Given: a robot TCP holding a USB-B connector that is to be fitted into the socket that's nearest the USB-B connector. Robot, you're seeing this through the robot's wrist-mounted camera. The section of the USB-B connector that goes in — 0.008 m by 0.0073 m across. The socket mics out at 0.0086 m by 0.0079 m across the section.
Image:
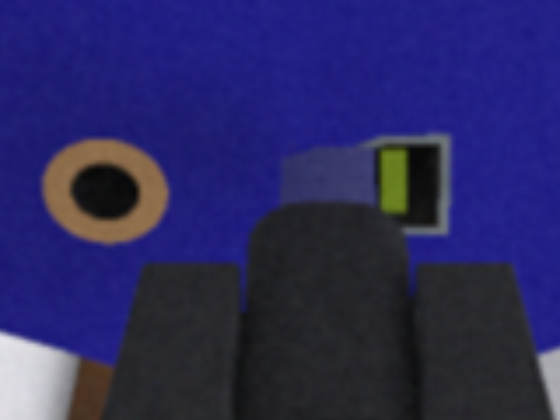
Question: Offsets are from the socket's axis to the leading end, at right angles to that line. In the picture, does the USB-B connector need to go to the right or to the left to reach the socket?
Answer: It needs to go to the right.
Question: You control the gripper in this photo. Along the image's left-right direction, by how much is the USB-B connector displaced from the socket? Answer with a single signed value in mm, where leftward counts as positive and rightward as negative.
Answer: +5.5 mm
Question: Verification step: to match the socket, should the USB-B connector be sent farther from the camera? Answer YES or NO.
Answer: YES
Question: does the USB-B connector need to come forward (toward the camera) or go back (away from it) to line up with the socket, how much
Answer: back, 4.5 mm
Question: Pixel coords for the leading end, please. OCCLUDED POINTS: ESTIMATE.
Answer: (327, 186)
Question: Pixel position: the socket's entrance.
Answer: (394, 186)
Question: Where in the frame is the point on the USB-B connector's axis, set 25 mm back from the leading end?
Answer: (327, 390)
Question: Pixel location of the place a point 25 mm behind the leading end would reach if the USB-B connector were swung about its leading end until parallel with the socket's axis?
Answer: (327, 390)
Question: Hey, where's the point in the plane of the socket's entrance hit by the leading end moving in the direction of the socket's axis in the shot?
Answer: (327, 144)
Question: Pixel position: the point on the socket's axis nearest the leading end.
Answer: (397, 229)
